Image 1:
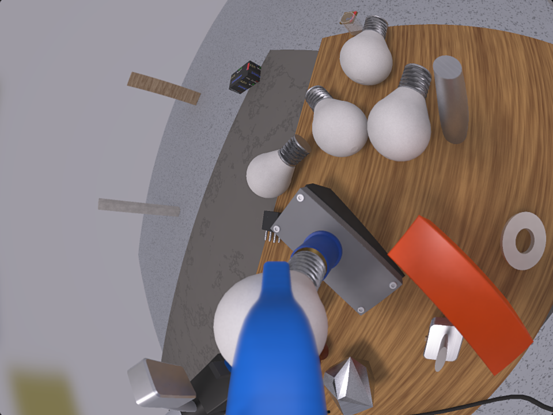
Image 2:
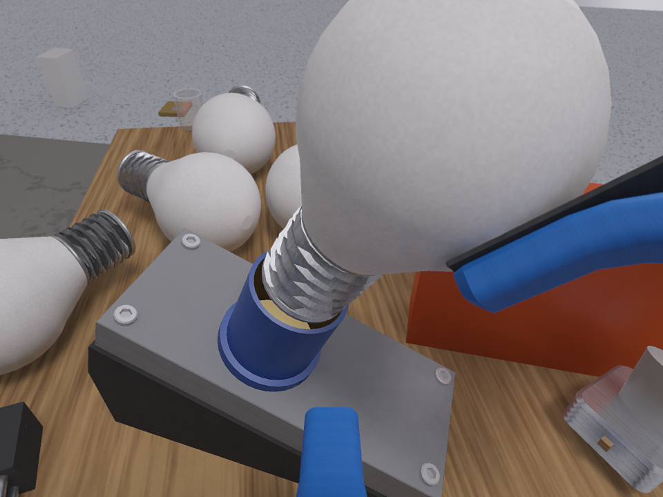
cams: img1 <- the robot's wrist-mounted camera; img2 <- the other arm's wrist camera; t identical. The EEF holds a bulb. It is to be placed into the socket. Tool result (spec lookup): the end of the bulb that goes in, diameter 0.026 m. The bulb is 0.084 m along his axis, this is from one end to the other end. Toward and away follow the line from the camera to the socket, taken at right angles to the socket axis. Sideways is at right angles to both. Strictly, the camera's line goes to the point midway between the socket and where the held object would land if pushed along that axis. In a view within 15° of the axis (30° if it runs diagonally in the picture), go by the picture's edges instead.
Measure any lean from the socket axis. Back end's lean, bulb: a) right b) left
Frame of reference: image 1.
a
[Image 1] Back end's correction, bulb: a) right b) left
b
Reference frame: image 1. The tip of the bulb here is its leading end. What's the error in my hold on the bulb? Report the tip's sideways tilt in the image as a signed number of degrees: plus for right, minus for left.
-7.5°
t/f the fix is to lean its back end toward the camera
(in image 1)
true
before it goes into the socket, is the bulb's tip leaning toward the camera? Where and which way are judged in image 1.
yes
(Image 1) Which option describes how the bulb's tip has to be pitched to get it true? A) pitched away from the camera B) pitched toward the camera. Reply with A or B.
A
